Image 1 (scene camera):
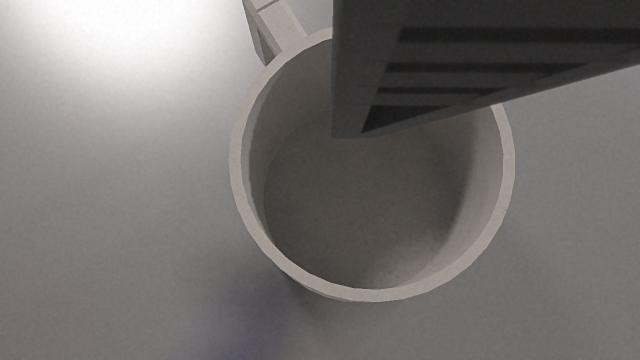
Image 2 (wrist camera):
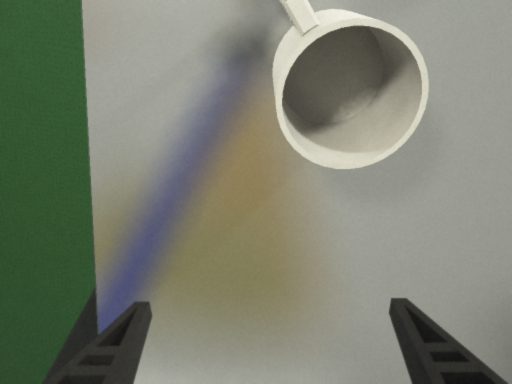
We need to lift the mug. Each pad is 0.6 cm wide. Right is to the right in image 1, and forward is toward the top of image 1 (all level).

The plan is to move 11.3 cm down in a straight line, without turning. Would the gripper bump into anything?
No.
